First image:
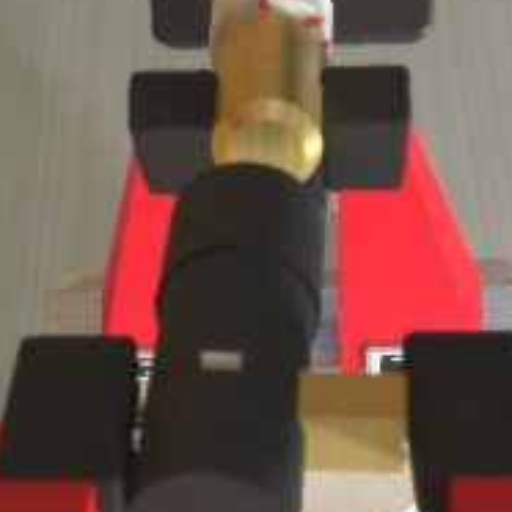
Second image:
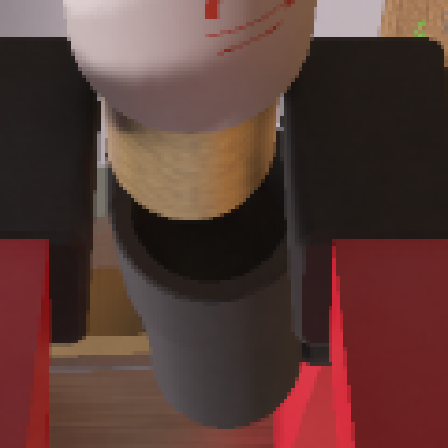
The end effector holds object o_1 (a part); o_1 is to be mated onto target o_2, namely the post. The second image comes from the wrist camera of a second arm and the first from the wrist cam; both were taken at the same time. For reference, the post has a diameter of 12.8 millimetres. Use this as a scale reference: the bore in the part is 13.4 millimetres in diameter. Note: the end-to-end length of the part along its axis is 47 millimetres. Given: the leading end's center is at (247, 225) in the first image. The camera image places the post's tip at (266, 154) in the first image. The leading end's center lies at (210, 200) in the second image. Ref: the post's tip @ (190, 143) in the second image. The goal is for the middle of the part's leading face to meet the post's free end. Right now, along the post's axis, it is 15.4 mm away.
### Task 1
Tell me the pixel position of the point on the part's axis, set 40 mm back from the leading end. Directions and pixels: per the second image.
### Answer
(224, 332)
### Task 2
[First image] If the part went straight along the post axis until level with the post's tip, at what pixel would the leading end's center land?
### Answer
(251, 154)
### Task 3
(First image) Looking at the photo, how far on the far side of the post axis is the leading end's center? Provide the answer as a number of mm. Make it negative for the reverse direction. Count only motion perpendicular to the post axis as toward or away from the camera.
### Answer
+0.1
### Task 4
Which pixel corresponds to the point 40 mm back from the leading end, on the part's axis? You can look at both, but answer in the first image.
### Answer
(216, 484)
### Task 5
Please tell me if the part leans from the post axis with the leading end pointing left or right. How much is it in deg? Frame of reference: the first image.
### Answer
Right, 2 degrees
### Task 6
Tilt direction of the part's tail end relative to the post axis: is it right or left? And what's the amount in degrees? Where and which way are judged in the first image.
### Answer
Left, 2 degrees
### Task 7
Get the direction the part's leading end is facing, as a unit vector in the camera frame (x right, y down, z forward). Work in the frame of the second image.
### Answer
[-0.04, -0.51, -0.86]
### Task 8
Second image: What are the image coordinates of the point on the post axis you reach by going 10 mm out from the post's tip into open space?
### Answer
(190, 181)
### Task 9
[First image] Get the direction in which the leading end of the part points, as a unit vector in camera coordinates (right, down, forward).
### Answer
[0.07, -0.51, 0.86]
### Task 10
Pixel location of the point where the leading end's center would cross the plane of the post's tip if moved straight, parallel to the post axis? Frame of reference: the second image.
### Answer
(212, 143)
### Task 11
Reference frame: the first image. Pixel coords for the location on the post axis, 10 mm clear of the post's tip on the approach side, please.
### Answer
(264, 199)
